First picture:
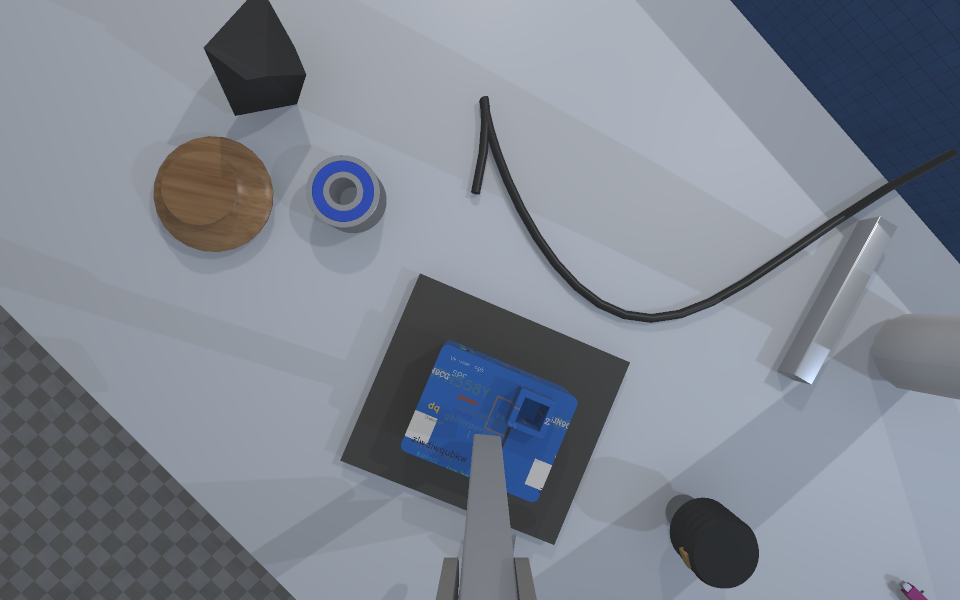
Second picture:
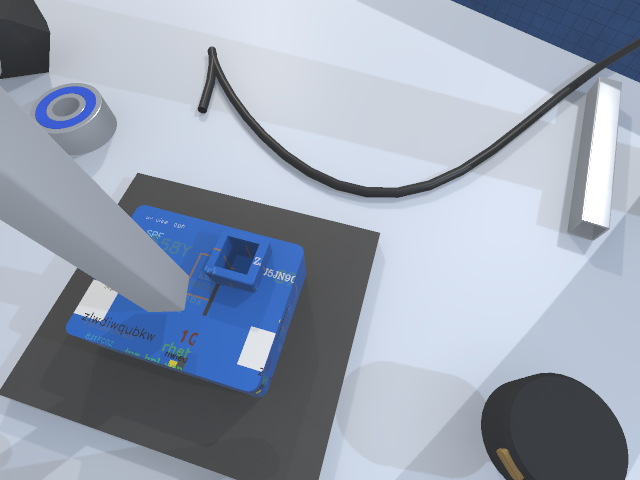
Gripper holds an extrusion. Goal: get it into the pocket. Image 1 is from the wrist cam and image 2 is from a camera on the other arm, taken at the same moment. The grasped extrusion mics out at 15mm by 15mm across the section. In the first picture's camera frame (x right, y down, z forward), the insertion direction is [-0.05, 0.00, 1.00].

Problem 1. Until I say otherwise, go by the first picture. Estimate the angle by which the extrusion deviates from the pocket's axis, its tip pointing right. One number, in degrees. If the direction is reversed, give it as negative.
3
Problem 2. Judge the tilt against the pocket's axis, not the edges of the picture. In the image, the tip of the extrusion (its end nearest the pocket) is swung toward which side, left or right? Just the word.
right
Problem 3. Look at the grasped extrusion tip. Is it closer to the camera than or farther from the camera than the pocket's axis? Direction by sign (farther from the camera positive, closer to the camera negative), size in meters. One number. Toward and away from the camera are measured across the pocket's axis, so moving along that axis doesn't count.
0.0077
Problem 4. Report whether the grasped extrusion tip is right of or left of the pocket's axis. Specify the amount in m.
left, 0.0304 m
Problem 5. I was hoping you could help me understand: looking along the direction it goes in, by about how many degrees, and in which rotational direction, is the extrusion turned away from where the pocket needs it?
17° counterclockwise
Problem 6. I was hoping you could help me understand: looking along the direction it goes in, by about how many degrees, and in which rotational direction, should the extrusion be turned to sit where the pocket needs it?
17° clockwise
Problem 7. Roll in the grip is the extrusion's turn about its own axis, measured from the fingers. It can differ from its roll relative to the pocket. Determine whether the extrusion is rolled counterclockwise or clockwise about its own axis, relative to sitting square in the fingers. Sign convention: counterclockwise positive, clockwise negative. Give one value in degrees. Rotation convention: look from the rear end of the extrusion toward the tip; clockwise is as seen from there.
-5
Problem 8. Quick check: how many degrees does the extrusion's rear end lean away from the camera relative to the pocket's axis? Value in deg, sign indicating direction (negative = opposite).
-1
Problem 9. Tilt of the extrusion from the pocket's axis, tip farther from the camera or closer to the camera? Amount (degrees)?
farther, 1°
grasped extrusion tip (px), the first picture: [486, 448]
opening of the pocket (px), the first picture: [532, 414]
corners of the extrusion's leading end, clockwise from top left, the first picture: [473, 433], [501, 436], [498, 463], [471, 460]
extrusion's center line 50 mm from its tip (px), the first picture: [486, 494]
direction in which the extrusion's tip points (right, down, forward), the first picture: [0.00, 0.00, 1.00]
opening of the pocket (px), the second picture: [237, 254]
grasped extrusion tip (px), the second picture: [168, 293]
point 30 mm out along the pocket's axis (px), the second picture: [220, 220]
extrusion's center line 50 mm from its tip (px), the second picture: [95, 235]
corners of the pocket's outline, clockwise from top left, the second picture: [227, 235], [259, 244], [246, 274], [213, 265]
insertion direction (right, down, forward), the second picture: [0.01, 0.46, 0.89]
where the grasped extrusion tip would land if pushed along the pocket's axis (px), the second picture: [173, 297]
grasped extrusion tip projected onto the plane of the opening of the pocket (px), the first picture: [485, 444]
